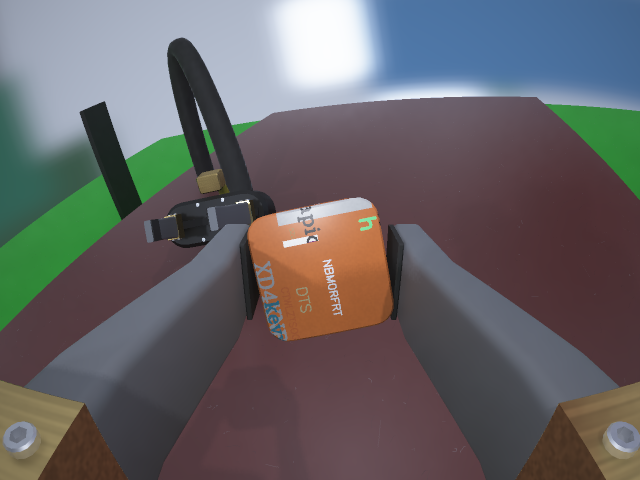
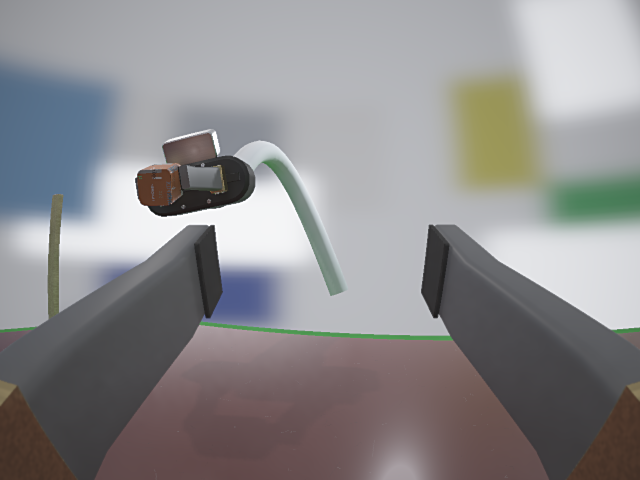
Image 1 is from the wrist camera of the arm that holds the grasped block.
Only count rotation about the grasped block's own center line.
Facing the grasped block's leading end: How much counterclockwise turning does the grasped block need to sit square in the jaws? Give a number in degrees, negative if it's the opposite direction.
11
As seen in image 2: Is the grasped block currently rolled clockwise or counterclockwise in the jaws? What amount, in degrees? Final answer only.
11° clockwise
